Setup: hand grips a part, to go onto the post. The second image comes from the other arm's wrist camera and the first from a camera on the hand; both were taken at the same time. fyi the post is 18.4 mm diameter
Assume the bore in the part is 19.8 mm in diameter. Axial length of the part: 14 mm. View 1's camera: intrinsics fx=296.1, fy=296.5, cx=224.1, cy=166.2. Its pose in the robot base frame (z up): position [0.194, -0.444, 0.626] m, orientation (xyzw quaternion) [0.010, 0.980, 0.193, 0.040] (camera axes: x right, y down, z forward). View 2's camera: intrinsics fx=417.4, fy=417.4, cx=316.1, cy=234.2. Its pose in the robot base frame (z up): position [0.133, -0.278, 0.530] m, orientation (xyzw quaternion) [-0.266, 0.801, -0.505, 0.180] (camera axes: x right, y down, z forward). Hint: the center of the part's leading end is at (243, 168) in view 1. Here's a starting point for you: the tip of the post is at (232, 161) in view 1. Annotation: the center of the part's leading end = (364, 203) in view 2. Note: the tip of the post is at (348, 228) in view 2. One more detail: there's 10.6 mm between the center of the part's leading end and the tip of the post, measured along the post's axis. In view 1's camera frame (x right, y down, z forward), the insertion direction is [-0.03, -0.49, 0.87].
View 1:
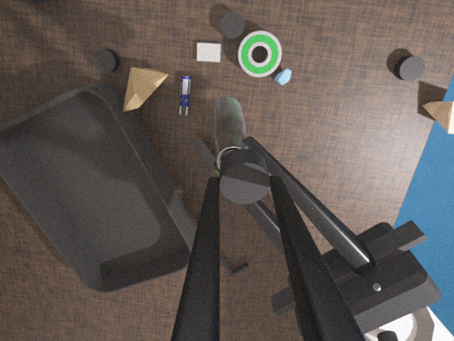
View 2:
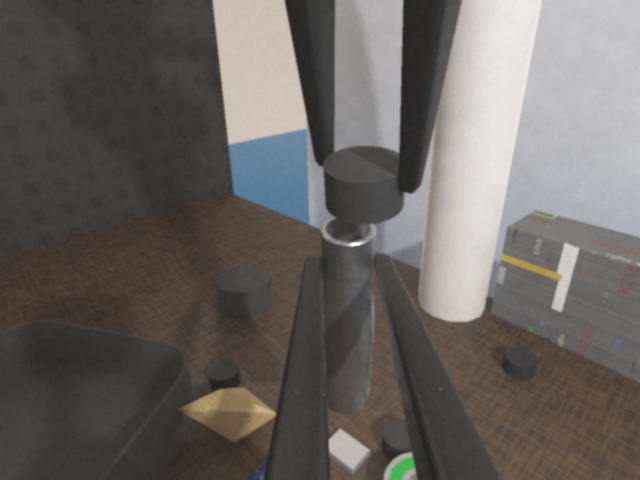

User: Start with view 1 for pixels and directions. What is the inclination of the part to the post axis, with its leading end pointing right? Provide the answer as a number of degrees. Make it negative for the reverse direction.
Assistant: 1
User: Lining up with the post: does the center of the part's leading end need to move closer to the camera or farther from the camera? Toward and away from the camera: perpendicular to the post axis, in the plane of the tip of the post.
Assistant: farther
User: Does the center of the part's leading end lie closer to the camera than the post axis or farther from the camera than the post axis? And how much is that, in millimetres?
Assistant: 0.9 mm closer
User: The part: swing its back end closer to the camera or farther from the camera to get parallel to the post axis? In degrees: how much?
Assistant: 2° closer
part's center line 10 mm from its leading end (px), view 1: (244, 179)
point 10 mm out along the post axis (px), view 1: (233, 171)
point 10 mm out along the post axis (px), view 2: (348, 202)
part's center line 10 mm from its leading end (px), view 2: (364, 174)
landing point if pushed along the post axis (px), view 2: (362, 231)
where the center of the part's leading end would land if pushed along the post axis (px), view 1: (241, 159)
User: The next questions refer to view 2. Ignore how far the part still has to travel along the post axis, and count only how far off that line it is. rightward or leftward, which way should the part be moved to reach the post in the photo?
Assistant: leftward
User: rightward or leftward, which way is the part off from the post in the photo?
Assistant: rightward
